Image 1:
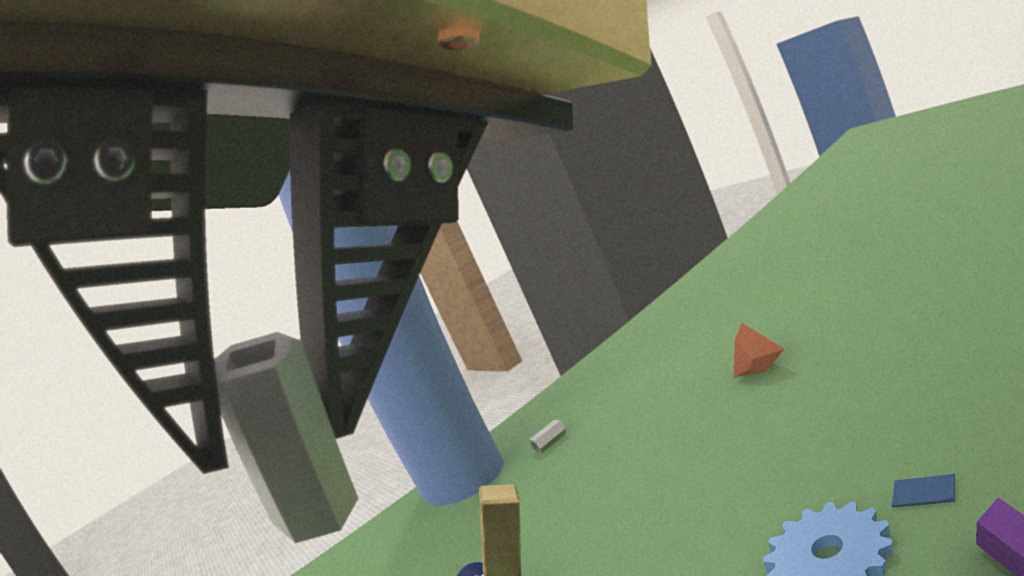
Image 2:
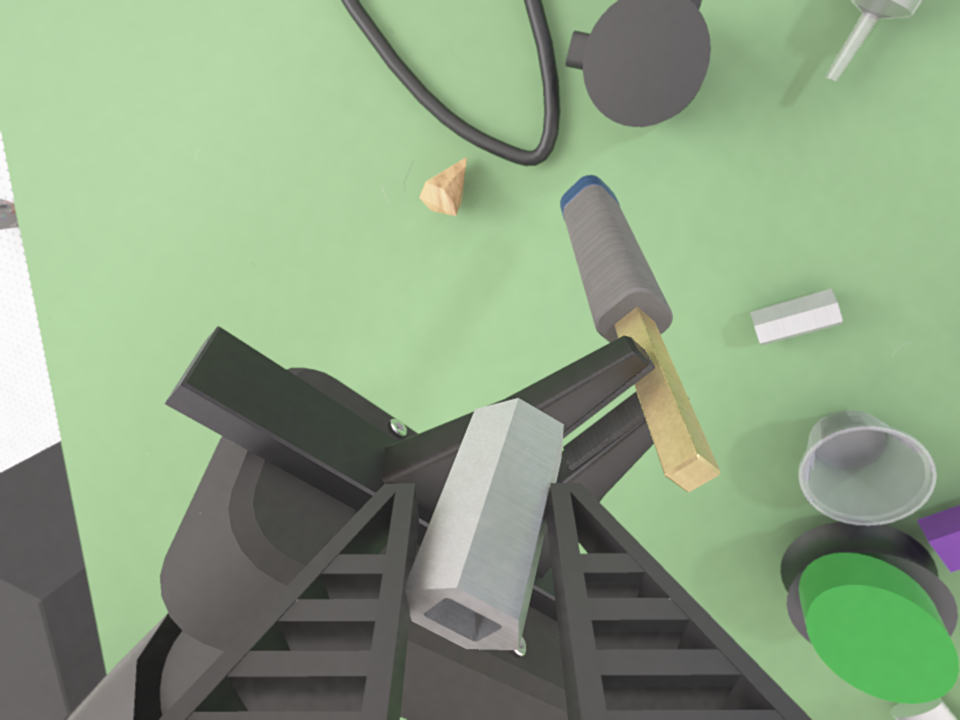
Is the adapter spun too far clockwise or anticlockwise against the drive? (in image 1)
anticlockwise
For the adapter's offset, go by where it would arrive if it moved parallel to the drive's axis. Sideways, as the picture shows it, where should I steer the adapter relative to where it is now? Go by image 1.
Further right
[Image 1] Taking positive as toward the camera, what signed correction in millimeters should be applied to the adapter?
-6.5 mm
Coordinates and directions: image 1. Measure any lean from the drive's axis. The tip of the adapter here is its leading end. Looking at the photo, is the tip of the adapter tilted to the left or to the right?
To the right.
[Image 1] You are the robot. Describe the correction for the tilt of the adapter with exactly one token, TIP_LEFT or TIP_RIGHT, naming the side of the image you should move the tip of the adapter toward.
TIP_LEFT
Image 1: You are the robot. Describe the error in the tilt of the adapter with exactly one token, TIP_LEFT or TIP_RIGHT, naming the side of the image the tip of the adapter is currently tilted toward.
TIP_RIGHT
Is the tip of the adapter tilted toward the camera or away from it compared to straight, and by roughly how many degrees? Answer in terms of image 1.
Away from the camera, 12°
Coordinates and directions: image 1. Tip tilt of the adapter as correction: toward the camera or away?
As correction, the tip should be tilted 12° toward the camera.
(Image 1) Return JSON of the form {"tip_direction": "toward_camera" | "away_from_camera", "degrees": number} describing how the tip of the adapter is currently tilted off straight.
{"tip_direction": "away_from_camera", "degrees": 12}
